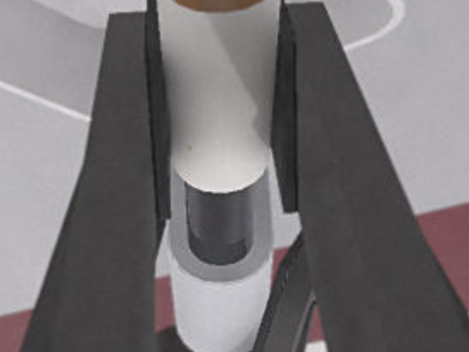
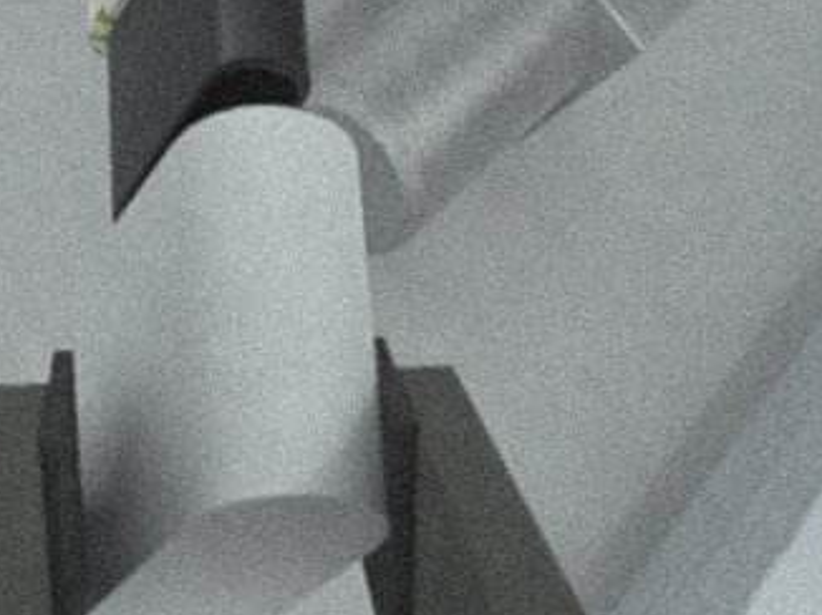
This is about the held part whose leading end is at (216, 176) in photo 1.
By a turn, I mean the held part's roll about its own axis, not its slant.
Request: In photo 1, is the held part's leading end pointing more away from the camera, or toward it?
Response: Toward
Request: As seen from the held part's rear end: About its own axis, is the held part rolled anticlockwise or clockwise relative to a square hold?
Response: Clockwise
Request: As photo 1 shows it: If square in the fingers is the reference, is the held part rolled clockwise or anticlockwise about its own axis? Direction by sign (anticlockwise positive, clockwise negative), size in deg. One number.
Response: +25
